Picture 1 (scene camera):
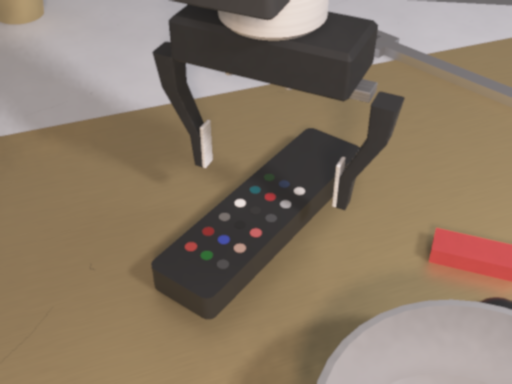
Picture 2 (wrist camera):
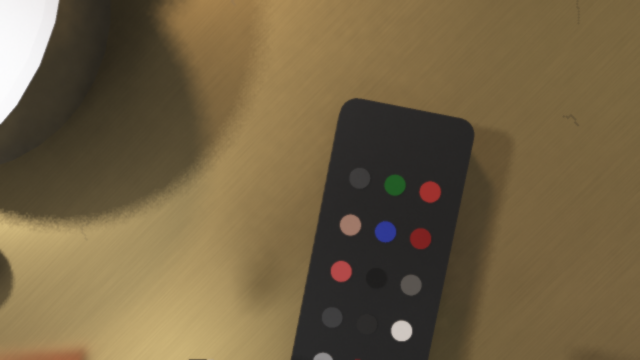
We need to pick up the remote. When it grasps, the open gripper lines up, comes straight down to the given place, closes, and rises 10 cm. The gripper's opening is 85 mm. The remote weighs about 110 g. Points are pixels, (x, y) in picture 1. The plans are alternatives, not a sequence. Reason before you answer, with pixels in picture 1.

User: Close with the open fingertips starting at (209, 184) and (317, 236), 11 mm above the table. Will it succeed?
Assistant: Way in: clear.
The fingers overlap it by 8 mm from their tips.
Width at the pads: 45 mm
Once gripped, the pads press on it head-on.
Weight: about 110 g
Center of mass: (266, 211), 2 mm horizontally from the middle of where it's gripped
The pads can hold that.
Answer: Yes.

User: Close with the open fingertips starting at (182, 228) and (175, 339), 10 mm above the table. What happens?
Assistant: Way in: clear.
The fingers overlap it by 9 mm from their tips.
They meet a corner or a slope.
That's too steep for friction to hold.
Answer: It slips out as the fingers close.

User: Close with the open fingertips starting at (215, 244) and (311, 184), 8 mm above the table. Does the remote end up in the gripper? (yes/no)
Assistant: Way in: a finger hits the remote at (210, 228).
Answer: no

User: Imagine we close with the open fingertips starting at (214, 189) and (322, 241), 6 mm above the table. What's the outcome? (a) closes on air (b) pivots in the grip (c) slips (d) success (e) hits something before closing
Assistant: Way in: clear.
The fingers overlap it by 12 mm from their tips.
Width at the pads: 45 mm
Once gripped, the pads press on it head-on.
Weight: about 110 g
Center of mass: (266, 211), 1 mm horizontally from the middle of where it's gripped
The pads can hold that.
Answer: d

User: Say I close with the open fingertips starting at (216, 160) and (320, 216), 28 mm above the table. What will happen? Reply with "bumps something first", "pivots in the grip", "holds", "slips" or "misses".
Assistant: Way in: clear.
Between the pads: nothing. They close 10 mm short of it.
Answer: misses

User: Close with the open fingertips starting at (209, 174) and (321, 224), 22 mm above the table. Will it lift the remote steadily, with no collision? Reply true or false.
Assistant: Way in: clear.
Between the pads: nothing. They close 3 mm short of it.
Answer: false
